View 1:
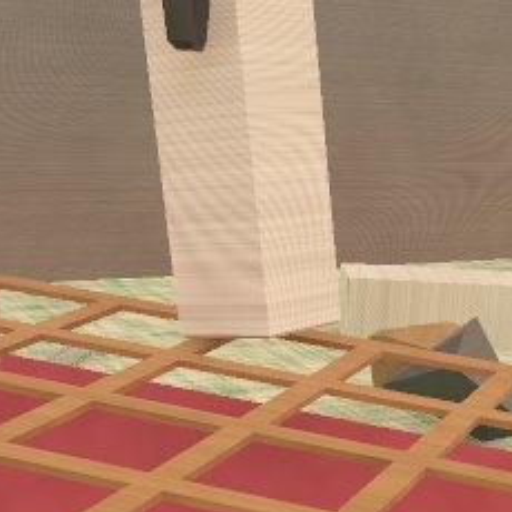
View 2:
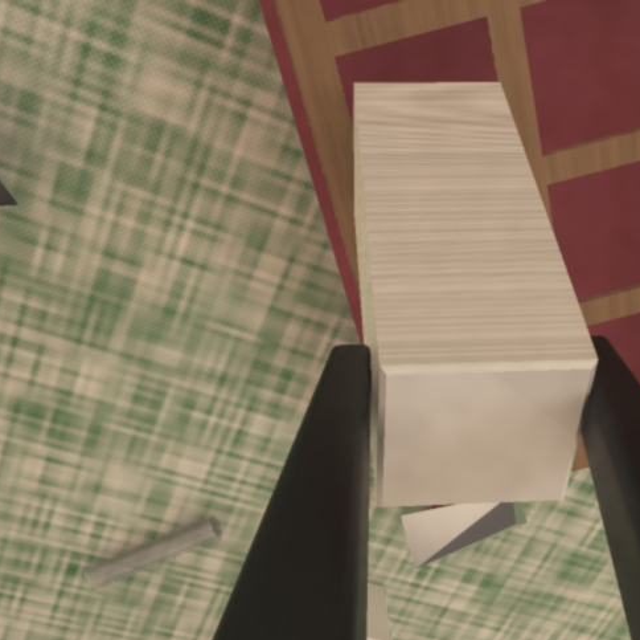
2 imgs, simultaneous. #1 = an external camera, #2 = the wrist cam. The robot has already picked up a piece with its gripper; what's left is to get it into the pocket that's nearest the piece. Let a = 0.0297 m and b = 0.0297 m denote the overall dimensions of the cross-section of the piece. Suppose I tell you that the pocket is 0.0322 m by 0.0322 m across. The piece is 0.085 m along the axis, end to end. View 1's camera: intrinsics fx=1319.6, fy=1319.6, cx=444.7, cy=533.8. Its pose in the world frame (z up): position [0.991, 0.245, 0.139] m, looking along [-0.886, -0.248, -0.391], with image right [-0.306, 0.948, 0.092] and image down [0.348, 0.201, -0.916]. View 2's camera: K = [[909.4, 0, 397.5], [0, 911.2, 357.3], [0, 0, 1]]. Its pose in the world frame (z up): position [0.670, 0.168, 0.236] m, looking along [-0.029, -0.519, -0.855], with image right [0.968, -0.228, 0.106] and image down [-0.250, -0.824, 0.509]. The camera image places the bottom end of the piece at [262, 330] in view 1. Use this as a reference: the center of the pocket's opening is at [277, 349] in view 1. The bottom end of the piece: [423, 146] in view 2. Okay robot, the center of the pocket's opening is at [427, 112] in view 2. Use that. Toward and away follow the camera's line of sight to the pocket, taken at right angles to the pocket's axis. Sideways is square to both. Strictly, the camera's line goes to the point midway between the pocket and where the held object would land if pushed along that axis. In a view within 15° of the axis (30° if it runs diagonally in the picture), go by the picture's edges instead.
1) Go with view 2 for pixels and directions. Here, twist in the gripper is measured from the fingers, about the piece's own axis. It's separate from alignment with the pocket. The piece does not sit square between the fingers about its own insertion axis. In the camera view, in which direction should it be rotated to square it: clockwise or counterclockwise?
Counterclockwise
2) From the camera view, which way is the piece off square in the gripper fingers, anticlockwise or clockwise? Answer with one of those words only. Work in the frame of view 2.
clockwise
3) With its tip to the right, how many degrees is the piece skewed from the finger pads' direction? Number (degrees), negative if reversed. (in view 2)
-4
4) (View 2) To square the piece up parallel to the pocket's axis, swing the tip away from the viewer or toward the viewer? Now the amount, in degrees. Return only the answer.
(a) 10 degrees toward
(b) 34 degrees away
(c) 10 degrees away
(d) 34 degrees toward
c
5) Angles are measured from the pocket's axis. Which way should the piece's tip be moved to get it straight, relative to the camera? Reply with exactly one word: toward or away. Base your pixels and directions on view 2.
away
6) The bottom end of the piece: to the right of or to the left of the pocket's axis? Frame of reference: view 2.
left
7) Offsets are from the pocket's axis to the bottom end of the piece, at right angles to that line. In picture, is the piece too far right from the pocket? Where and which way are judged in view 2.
No
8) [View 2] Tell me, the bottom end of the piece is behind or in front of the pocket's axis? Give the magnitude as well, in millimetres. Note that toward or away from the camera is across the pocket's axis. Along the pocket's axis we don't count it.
5.1 mm behind
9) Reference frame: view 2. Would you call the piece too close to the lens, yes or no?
No
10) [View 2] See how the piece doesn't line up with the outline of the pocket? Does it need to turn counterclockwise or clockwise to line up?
counterclockwise
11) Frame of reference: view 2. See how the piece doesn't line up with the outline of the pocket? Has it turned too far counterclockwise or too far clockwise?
clockwise
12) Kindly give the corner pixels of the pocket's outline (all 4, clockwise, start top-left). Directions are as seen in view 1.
[192, 353], [248, 326], [357, 346], [309, 375]
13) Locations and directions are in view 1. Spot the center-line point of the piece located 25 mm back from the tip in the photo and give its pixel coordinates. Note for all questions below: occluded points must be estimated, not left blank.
[251, 232]
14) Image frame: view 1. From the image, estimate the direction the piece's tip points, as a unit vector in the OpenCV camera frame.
[0.07, 0.96, 0.27]
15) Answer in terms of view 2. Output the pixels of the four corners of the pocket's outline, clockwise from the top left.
[334, 56], [487, 16], [512, 164], [372, 201]
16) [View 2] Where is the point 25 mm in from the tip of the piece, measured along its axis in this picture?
[435, 211]
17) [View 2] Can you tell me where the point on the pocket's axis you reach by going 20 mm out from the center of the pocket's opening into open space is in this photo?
[440, 141]
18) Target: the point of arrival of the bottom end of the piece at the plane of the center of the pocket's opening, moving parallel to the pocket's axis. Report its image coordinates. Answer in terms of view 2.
[421, 141]
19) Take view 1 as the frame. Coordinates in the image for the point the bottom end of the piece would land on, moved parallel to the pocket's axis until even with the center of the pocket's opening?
[261, 344]
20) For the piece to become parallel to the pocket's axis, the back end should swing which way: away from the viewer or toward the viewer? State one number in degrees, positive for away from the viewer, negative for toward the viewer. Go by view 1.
-8
